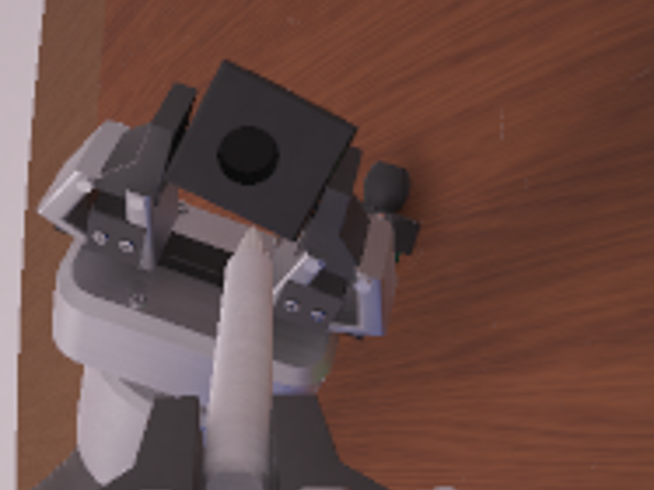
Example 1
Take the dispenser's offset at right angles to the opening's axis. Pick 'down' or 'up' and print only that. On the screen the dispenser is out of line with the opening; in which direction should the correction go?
up
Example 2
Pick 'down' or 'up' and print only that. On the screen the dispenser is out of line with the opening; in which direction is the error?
down
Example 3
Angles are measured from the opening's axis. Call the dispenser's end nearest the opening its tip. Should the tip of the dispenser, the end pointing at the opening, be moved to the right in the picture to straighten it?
No
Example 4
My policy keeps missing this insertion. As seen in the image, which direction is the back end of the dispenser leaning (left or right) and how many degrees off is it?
Left, 2 degrees
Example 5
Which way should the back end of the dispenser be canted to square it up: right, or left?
It should be canted right.
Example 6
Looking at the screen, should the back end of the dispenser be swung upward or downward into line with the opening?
upward
